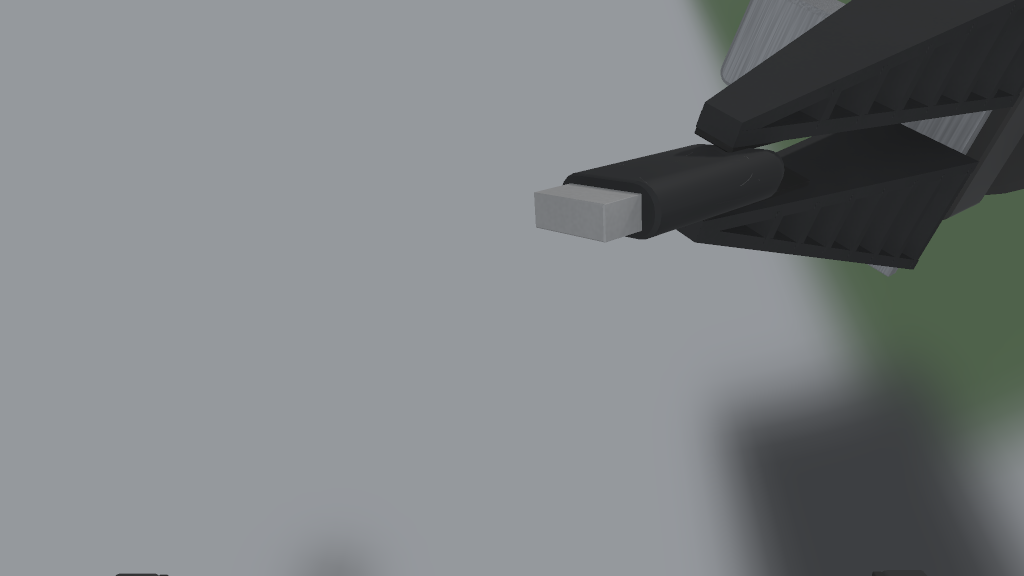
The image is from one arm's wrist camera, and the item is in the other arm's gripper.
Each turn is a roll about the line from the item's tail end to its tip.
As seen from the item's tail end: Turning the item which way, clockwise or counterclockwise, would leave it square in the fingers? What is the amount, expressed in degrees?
23° counterclockwise

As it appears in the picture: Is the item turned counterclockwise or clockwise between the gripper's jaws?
Counterclockwise

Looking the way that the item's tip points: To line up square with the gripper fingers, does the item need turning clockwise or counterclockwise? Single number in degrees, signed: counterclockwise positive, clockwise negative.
23

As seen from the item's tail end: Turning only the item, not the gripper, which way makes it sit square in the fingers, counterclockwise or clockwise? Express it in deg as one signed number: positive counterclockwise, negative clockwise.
23
